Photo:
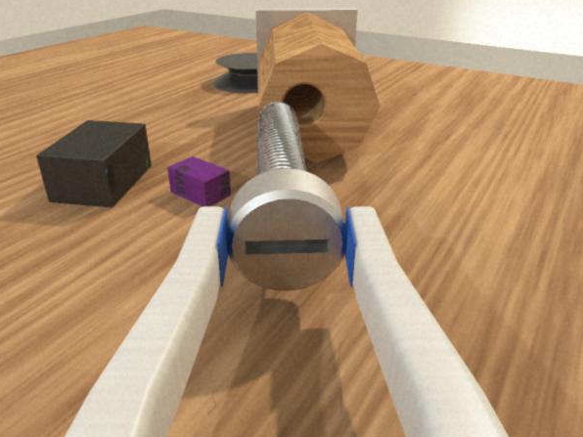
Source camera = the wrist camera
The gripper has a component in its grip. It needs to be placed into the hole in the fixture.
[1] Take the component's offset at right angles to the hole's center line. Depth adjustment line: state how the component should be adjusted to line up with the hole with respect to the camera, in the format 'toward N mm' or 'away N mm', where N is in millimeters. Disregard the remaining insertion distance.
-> toward 2.9 mm

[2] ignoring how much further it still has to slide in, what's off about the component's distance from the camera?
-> it's too far

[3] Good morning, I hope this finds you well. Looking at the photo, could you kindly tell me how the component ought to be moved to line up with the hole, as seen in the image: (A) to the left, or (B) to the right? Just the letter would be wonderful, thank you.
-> B

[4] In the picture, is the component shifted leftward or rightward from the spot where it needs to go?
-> It's shifted leftward.

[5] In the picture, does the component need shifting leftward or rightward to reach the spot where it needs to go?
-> It needs shifting rightward.
